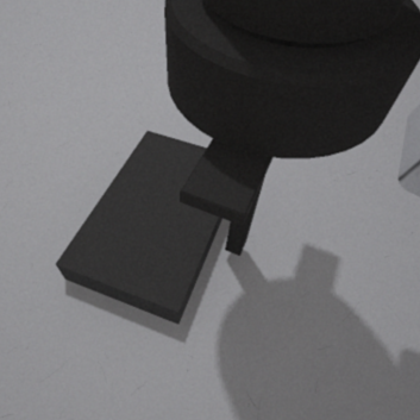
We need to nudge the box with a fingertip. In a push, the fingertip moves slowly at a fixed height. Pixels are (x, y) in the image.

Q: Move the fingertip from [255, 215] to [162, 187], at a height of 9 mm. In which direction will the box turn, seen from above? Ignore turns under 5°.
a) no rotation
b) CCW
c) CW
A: b

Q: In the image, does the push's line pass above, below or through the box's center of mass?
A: Above it

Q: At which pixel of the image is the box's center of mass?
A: [160, 214]

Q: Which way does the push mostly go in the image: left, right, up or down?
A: left
